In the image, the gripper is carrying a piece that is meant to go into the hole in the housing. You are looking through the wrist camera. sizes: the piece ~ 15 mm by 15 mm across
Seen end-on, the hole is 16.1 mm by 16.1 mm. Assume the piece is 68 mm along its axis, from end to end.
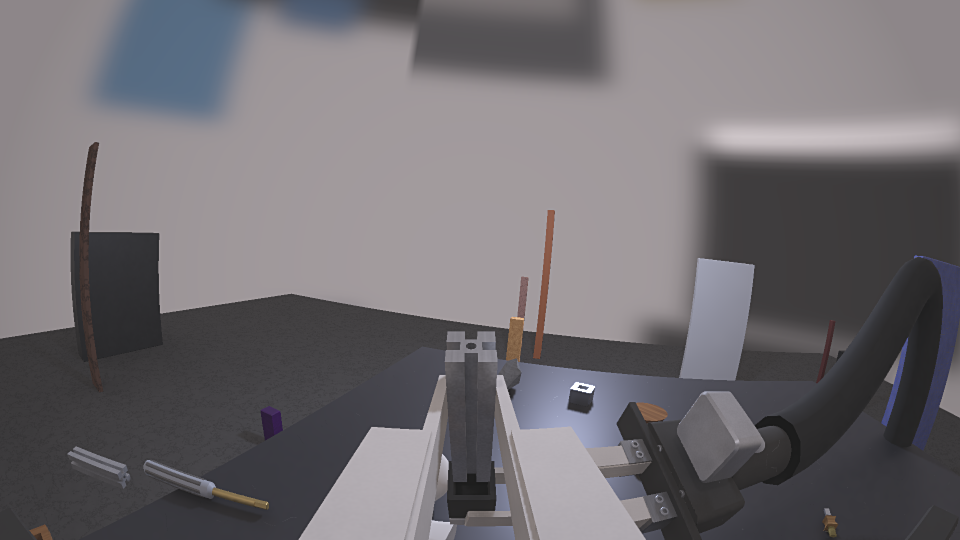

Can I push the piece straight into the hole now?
Yes. It's lined up and straight, so slide it straight in.
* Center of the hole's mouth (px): (471, 479)
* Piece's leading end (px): (471, 467)
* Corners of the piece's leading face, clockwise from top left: (454, 453), (488, 453), (489, 481), (453, 481)
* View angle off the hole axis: 30°
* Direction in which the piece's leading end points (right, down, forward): [0.00, 0.90, 0.43]
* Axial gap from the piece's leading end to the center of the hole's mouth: 11 mm
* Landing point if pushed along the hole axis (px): (471, 479)
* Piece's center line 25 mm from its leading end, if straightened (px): (471, 433)
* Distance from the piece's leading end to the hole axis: 0 mm
